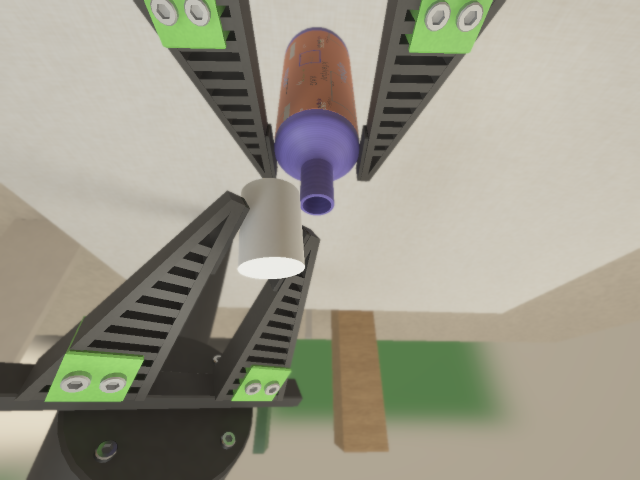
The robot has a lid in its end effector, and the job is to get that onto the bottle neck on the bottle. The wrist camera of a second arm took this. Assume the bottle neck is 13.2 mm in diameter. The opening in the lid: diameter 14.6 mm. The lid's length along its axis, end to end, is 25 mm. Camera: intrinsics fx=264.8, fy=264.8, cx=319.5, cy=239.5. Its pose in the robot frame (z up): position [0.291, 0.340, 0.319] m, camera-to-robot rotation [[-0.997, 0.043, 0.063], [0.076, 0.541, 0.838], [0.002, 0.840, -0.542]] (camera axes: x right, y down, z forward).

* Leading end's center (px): x=270, y=195
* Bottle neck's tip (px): x=316, y=205
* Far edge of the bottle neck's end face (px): x=315, y=215
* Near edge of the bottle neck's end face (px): x=318, y=194
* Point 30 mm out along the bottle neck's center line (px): x=316, y=280
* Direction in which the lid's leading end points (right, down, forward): [-0.09, -0.90, 0.42]
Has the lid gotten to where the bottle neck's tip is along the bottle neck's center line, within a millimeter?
No
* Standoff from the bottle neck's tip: 6.4 mm
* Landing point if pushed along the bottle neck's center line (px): x=272, y=180
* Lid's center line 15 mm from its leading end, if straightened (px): x=266, y=235
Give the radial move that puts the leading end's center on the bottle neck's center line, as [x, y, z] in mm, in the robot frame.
[-13.5, 14.9, -0.7]
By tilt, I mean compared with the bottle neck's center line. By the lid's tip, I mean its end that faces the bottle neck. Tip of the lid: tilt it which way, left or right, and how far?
5° to the right
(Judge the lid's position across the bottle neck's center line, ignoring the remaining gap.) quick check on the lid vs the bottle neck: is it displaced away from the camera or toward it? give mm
toward the camera, 12.1 mm
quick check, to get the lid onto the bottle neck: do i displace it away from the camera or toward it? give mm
away from the camera, 12.1 mm
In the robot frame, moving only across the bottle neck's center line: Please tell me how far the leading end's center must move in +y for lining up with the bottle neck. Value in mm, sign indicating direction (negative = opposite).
14.9
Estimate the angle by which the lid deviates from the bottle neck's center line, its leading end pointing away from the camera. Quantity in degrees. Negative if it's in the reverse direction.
-5
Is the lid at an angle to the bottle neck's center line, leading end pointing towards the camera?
Yes
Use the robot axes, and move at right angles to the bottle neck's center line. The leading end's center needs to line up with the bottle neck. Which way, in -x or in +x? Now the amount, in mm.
13.5 mm -x
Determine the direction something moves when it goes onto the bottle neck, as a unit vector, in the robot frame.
[0.00, -0.05, -1.00]
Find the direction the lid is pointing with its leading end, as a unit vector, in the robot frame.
[0.08, -0.14, -0.99]
